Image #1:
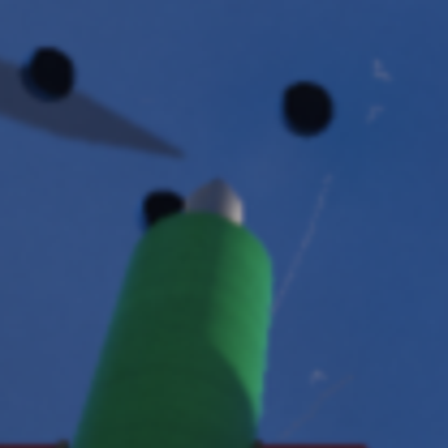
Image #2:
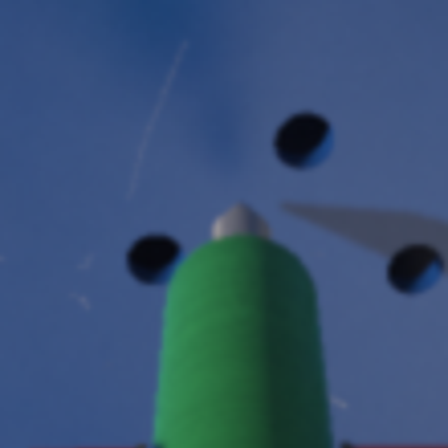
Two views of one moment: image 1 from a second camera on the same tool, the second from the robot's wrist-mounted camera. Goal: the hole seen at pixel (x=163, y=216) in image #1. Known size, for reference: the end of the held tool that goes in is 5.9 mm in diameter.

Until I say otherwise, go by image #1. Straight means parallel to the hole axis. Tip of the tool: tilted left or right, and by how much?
Left by 6°
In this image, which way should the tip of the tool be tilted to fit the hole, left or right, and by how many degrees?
Right, 6 degrees
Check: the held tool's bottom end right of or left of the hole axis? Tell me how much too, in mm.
Right, 7 mm
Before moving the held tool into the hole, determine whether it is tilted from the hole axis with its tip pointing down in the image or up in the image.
Up
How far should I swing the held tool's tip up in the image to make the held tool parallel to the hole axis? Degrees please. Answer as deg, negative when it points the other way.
-7
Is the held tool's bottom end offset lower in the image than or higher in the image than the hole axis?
Higher
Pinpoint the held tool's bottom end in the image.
(219, 180)
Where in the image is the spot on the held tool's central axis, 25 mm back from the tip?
(199, 277)
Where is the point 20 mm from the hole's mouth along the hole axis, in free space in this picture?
(119, 270)
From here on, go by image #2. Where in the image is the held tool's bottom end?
(241, 205)
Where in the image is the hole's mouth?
(304, 141)
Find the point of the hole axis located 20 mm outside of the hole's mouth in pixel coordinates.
(335, 235)
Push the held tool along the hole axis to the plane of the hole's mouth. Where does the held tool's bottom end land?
(237, 191)
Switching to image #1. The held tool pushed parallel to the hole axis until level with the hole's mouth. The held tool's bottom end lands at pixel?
(224, 173)
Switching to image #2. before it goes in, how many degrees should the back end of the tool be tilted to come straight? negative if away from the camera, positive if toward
-8°
